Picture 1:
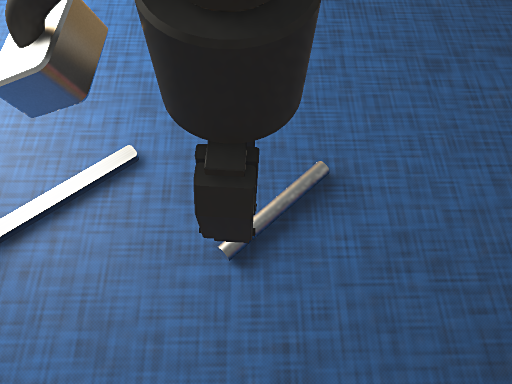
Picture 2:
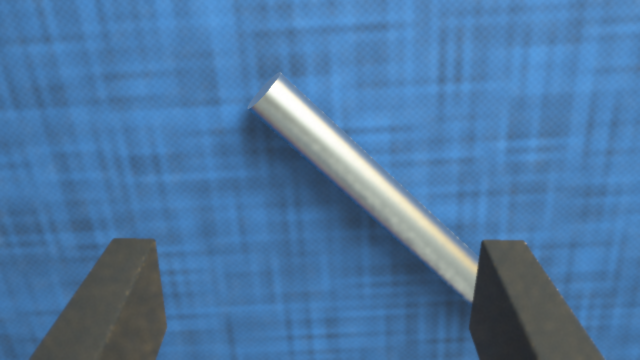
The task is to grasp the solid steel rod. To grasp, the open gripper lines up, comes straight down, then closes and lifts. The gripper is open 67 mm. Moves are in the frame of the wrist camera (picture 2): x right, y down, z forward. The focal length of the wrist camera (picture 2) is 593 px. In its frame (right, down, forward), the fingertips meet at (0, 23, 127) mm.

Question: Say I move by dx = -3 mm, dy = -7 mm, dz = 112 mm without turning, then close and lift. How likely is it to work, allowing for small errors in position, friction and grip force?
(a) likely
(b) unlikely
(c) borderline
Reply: b

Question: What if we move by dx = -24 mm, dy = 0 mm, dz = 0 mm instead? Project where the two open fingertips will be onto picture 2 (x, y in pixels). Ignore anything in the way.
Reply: (49, 285) and (362, 286)

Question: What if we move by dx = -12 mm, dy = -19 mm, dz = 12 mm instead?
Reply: (124, 196) and (410, 197)
